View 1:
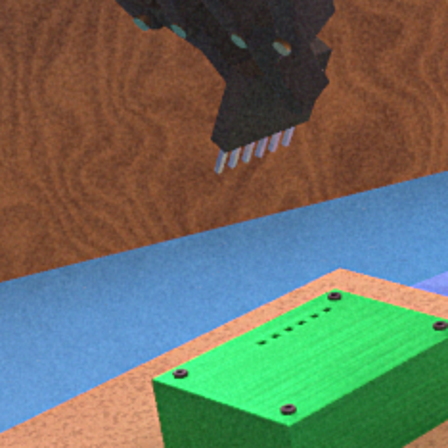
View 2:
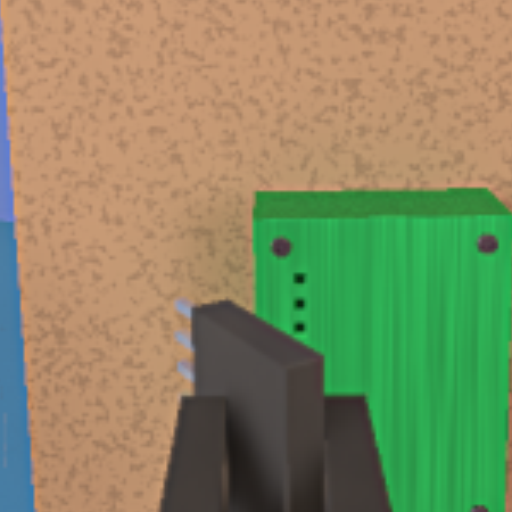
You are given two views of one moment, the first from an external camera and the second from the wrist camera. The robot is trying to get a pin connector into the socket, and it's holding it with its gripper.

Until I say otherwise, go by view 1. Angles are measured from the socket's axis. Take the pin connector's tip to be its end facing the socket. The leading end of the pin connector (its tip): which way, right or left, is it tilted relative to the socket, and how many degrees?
Left, 20°

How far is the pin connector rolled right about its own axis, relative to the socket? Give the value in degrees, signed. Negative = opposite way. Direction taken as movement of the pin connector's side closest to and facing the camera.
0

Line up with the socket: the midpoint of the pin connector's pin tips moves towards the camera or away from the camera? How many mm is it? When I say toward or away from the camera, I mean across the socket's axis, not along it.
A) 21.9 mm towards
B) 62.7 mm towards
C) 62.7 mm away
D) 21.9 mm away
A

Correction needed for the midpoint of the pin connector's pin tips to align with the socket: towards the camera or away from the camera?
towards

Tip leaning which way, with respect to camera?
Away from the camera.

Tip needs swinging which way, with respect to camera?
Toward the camera.
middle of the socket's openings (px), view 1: (294, 325)
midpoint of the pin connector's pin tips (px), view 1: (252, 157)
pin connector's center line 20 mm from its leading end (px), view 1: (269, 102)
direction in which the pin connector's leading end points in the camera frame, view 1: [-0.36, 0.64, 0.68]
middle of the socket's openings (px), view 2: (300, 340)
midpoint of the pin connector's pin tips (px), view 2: (182, 380)
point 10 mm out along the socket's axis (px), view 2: (302, 360)
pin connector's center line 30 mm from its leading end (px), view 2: (283, 462)
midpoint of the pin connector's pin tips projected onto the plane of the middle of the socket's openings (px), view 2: (200, 291)
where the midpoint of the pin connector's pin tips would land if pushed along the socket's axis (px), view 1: (272, 298)

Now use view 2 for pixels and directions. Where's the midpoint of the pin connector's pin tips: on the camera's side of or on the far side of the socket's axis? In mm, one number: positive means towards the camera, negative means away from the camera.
+9.5

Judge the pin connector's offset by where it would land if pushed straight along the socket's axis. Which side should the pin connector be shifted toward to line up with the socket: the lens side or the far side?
the far side

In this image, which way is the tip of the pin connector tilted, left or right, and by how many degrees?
Left, 30 degrees

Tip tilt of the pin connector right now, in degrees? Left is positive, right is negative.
+30°
